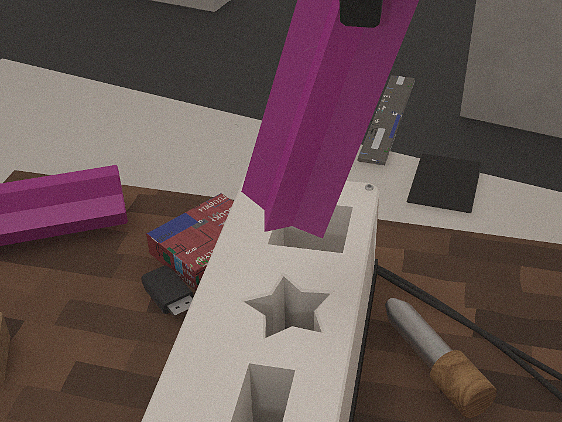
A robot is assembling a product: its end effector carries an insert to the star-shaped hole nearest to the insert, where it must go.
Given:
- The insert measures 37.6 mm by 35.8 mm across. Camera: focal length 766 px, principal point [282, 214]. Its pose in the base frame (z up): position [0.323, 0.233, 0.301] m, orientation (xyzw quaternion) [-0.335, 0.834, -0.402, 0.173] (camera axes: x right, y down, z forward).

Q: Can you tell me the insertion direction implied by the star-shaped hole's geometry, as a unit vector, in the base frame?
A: [0.00, 0.00, -1.00]
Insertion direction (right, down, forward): [0.02, 0.79, 0.62]
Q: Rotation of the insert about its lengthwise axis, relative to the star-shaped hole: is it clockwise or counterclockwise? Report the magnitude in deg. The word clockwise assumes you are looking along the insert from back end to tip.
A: 1° counterclockwise
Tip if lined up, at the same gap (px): [287, 216]
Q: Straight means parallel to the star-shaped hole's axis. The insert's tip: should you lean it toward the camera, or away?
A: toward
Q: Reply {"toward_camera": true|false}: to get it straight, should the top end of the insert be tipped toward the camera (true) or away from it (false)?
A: {"toward_camera": false}
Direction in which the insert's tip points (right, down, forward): [-0.25, 0.73, 0.63]
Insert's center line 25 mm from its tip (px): [305, 159]
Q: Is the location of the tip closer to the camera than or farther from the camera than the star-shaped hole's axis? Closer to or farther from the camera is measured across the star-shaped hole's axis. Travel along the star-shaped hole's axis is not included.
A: Farther
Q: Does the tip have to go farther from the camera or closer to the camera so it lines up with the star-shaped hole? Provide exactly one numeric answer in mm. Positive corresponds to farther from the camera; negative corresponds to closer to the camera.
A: -5.0
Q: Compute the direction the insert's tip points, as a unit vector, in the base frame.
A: [0.23, 0.16, -0.96]
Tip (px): [288, 208]
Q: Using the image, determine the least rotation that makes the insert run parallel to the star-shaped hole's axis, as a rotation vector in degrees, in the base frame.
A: [-9, 13, 0]
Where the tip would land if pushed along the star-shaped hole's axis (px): [289, 297]
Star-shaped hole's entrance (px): [288, 305]
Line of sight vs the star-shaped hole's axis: 45°
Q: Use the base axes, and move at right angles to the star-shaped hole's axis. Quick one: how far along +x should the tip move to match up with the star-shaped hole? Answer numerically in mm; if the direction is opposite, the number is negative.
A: -3.2
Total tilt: 16°
